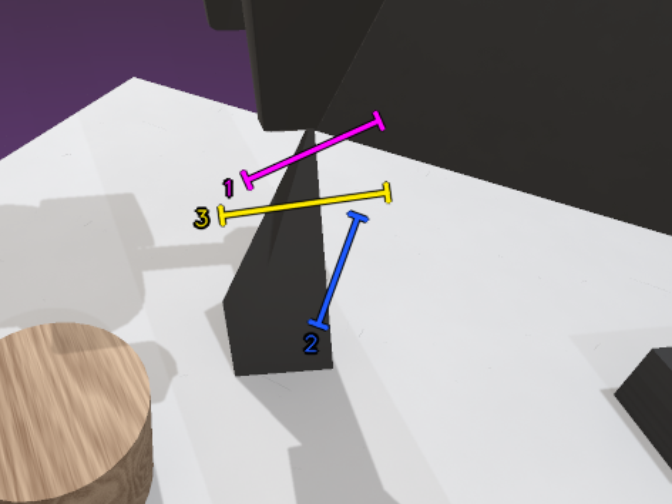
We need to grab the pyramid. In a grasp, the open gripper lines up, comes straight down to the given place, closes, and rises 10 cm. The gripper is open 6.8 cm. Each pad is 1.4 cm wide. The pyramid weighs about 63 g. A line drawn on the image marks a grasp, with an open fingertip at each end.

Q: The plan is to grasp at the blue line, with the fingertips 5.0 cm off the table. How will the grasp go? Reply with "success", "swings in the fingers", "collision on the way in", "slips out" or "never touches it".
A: slips out
